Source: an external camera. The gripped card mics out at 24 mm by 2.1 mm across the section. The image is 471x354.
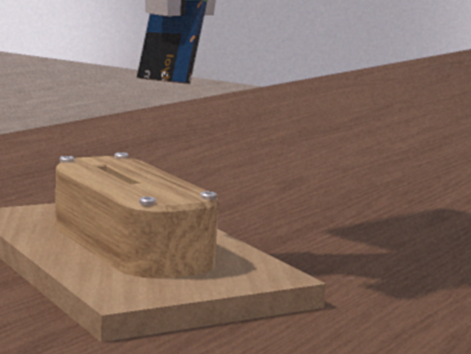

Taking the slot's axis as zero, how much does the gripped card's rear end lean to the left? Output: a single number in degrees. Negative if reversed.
-9

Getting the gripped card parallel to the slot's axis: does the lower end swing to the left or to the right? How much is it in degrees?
Right, 9°

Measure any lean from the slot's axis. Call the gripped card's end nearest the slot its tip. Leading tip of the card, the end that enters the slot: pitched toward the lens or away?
Toward the lens

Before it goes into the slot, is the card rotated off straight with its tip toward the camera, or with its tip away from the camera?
It's rotated with its tip toward the camera.

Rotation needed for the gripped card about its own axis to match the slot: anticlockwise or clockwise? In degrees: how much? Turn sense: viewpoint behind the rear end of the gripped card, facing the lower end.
Clockwise, 9°

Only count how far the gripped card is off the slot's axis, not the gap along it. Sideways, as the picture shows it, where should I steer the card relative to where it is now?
Further left
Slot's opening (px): [118, 173]
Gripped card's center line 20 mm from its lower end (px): [175, 16]
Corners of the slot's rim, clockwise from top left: [94, 165], [106, 164], [143, 182], [131, 183]
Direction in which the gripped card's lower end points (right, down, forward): [-0.20, 0.98, 0.00]
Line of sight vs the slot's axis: 77°

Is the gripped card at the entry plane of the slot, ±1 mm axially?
No
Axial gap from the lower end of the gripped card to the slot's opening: 30.2 mm
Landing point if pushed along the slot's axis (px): [157, 177]
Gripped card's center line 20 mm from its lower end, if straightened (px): [165, 15]
